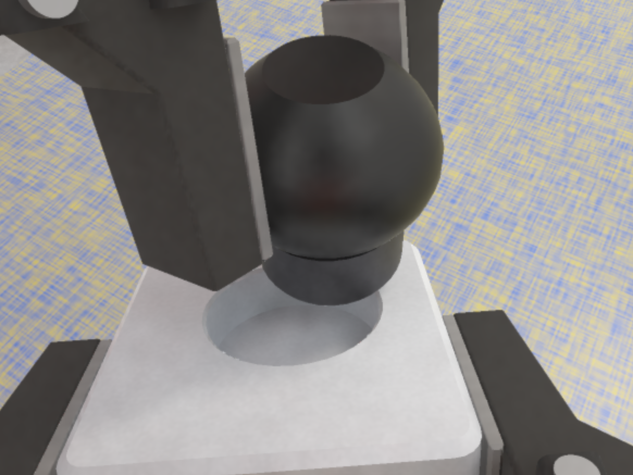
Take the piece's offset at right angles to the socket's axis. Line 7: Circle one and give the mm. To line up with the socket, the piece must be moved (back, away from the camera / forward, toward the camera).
Forward, toward the camera, 9.4 mm

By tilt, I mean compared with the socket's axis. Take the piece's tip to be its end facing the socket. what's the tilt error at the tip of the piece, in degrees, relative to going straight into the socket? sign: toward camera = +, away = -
-21°

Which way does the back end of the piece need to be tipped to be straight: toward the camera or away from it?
The back end needs to be tipped away from the camera.

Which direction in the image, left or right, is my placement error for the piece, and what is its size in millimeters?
Right, 7.0 mm

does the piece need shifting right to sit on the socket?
no
